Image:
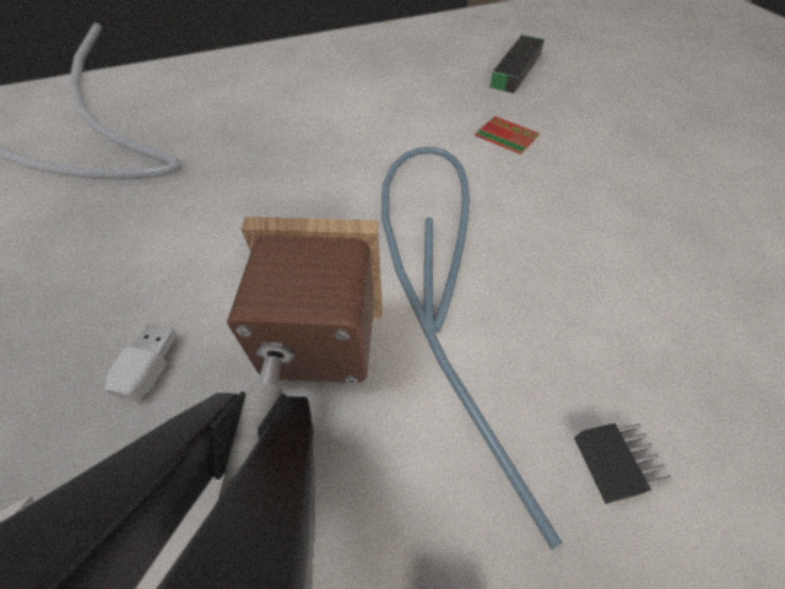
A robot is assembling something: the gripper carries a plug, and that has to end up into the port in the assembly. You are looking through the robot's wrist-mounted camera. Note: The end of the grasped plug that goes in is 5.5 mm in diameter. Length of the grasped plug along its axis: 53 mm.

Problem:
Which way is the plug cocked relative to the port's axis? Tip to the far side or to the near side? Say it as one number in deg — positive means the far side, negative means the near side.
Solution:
0

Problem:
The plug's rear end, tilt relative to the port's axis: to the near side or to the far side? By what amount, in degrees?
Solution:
0 degrees

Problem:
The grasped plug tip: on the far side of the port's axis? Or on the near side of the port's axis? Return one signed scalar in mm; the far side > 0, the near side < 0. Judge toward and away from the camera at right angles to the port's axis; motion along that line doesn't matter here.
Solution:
0.9
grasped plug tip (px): (274, 358)
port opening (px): (275, 354)
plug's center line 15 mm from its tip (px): (263, 402)
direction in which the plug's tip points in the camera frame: [0.05, -0.81, 0.59]
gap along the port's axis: 1.0 mm
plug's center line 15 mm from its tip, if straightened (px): (263, 402)
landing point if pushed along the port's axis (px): (274, 355)
